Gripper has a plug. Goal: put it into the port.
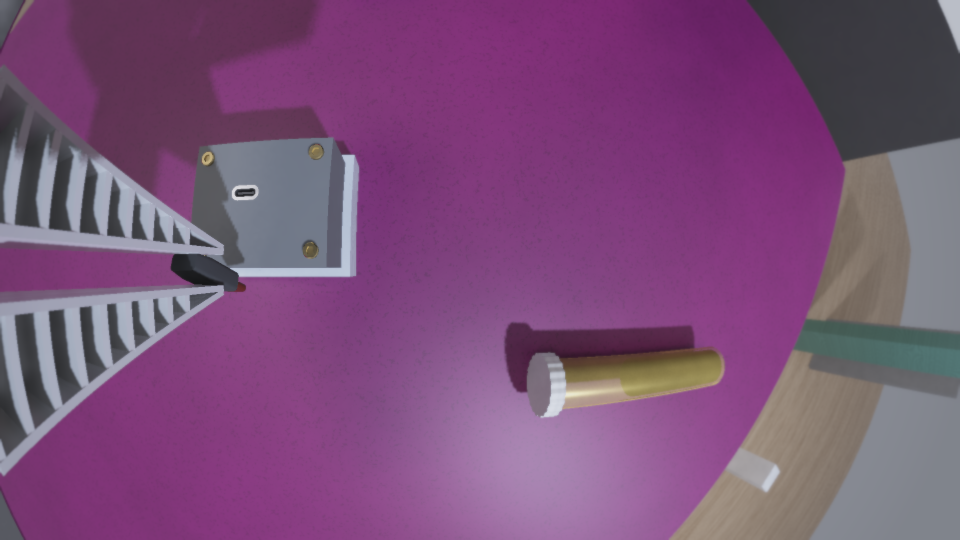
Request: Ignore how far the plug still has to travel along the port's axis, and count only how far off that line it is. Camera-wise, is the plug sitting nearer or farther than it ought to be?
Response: nearer
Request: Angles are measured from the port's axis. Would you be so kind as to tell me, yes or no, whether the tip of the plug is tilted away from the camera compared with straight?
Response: No
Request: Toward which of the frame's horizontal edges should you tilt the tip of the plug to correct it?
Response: Toward the top edge
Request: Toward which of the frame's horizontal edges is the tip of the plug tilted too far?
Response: Toward the bottom edge
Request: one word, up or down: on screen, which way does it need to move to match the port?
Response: up
